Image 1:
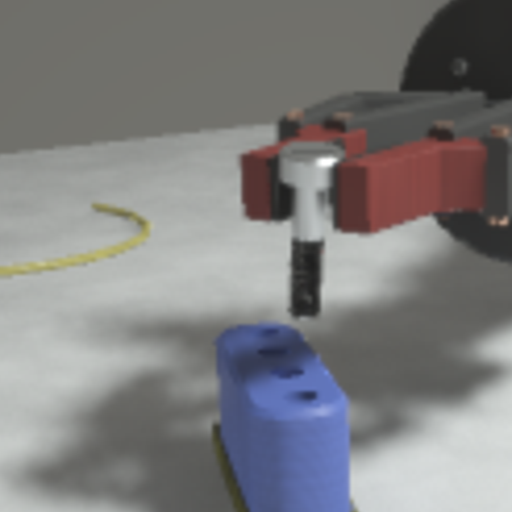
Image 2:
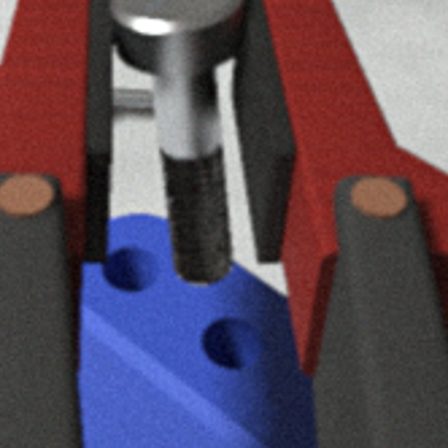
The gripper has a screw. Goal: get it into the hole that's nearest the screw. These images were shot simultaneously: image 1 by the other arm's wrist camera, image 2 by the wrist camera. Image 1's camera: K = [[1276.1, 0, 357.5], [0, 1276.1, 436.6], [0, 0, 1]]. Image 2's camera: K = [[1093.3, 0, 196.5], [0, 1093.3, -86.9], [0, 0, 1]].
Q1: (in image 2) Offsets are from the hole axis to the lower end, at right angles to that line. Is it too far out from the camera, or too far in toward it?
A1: Too far in toward the camera, 2 mm.

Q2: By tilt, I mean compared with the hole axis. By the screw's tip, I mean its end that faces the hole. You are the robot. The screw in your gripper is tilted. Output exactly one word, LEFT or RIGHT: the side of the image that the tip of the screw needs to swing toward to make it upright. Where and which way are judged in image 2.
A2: LEFT

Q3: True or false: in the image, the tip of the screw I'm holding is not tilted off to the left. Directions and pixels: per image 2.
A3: True

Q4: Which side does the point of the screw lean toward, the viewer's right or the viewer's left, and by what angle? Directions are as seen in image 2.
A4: The viewer's right, 10°

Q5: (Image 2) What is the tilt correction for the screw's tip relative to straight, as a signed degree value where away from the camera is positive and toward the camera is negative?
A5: +2°

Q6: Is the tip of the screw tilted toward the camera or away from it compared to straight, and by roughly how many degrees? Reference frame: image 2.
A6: Toward the camera, 2°

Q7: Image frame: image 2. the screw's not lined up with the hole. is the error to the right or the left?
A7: to the left

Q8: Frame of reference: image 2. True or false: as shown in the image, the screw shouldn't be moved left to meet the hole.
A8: True

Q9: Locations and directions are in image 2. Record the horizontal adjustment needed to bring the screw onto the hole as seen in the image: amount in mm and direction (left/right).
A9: 5 mm right
